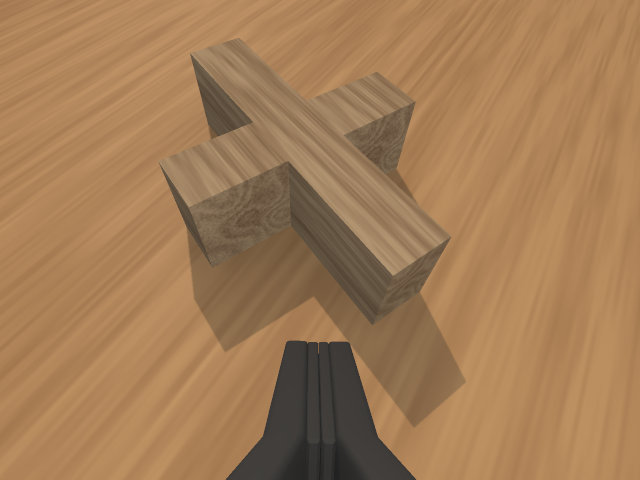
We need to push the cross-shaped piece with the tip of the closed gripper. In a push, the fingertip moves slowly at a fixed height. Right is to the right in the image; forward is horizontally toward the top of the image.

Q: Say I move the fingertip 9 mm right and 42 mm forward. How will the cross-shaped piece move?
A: It slides, and turns counterclockwise by about 15° (seen from above).

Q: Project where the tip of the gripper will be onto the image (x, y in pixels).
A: (346, 244)

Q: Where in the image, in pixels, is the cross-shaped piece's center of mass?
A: (298, 165)

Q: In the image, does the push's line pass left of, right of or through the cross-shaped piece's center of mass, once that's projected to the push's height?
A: Right of it
